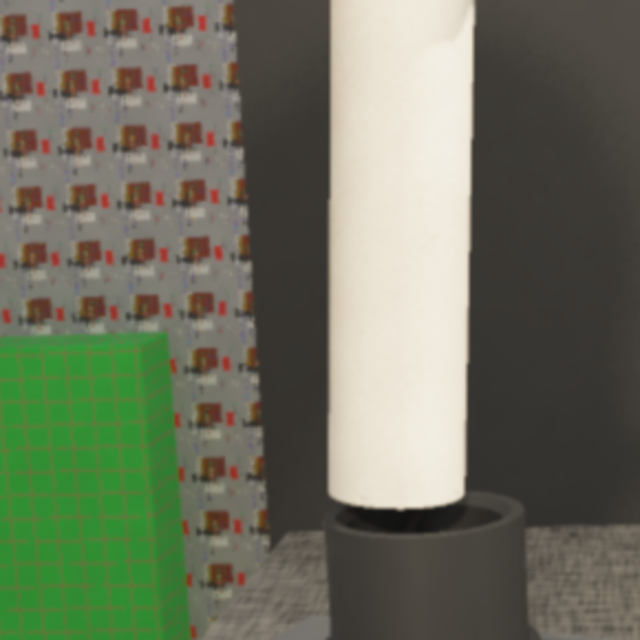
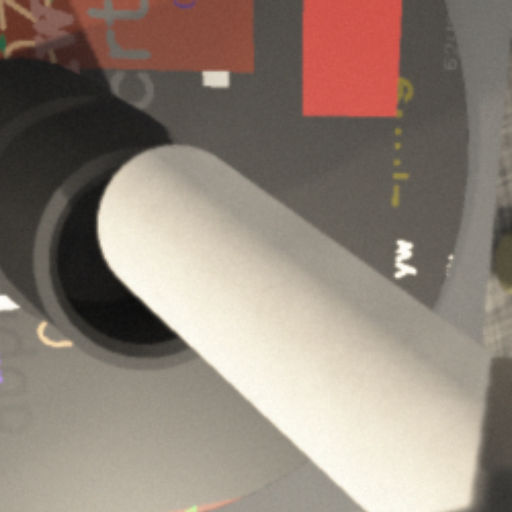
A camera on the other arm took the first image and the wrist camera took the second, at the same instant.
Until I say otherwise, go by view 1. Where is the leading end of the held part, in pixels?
[396, 491]
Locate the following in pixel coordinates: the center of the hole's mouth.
[424, 512]
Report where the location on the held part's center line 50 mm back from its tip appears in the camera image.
[400, 202]
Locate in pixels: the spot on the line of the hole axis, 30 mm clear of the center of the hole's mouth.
[415, 338]
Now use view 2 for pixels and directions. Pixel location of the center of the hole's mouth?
[152, 263]
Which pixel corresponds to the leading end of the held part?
[177, 225]
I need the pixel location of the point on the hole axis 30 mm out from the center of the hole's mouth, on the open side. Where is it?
[240, 331]
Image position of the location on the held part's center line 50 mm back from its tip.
[348, 365]
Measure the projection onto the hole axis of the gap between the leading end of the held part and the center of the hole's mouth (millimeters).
3 mm
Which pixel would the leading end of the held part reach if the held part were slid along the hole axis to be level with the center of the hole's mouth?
[169, 220]
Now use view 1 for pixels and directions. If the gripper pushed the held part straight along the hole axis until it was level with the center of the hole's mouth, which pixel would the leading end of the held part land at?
[397, 506]
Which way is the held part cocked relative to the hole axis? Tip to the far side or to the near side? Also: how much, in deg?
far side, 1°
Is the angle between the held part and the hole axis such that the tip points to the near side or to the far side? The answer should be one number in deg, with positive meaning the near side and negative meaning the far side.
-1
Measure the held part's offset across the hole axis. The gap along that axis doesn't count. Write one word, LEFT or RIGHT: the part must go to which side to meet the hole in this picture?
RIGHT
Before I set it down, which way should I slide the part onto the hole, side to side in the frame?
Right
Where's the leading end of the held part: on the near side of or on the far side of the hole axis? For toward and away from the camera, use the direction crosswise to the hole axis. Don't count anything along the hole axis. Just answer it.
far side
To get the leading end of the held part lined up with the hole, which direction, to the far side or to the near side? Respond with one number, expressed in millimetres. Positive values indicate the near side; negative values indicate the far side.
+6
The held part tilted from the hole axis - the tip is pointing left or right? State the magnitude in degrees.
left, 4°
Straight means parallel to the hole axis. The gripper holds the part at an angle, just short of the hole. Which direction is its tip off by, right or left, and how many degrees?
Left, 4 degrees
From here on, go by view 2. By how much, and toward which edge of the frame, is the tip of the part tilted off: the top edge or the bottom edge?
4° toward the top edge
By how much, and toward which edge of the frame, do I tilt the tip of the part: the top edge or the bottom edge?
4° toward the bottom edge
